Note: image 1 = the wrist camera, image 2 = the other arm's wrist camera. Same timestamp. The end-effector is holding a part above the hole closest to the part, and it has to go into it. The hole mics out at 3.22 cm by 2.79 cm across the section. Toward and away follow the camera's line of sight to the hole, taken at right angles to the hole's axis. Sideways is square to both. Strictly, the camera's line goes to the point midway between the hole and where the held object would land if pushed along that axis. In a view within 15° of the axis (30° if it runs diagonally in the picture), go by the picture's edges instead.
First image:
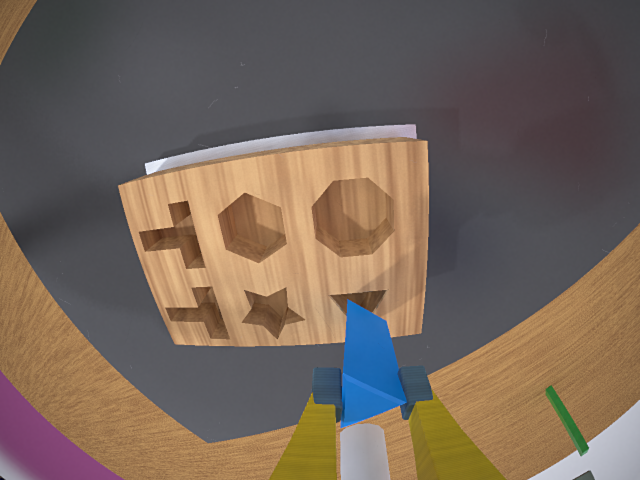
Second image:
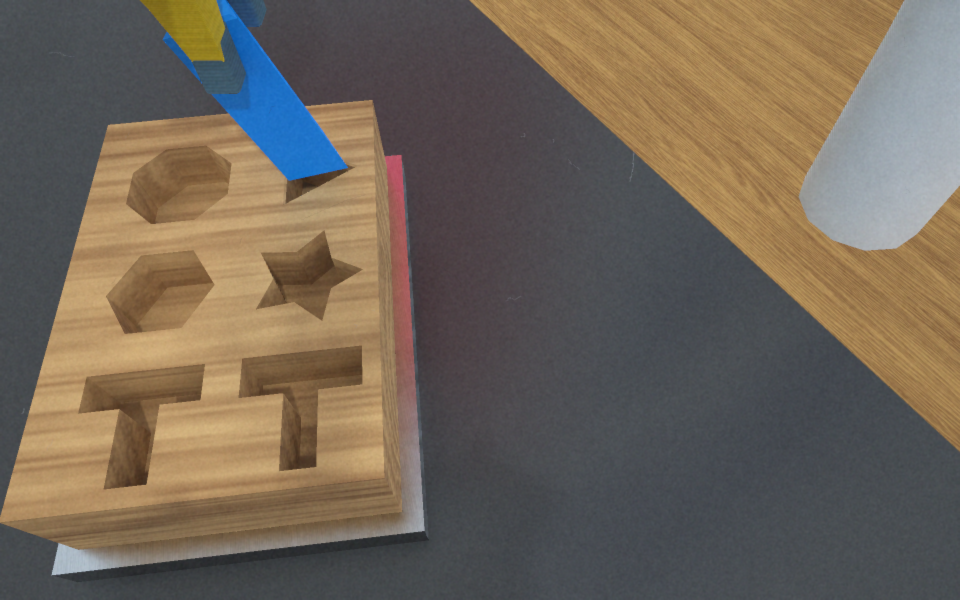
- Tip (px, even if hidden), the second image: (321, 161)
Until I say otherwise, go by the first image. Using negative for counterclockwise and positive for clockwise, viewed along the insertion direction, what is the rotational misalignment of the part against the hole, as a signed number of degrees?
+35°
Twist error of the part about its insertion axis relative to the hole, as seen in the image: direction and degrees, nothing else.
clockwise 35°
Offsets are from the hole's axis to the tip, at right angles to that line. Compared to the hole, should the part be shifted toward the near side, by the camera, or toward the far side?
Toward the near side, 5.9 mm.
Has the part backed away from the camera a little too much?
Yes
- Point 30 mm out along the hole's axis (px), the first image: (364, 341)
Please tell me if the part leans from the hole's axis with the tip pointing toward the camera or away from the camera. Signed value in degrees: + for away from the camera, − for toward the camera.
+15
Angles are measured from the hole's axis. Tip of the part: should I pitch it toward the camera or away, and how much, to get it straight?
Toward, 15°
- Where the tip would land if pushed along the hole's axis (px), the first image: (359, 314)
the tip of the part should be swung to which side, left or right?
left
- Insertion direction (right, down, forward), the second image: [0.03, 0.52, 0.85]
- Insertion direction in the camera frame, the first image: [0.03, -0.37, 0.93]
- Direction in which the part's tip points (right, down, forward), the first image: [0.12, -0.13, 0.98]
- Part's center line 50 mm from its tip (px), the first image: (362, 366)
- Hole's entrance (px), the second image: (309, 170)
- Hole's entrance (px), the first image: (359, 306)
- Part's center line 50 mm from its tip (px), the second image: (249, 70)
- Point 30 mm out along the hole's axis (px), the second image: (289, 114)
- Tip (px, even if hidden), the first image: (360, 319)
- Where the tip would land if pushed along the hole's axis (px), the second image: (323, 169)
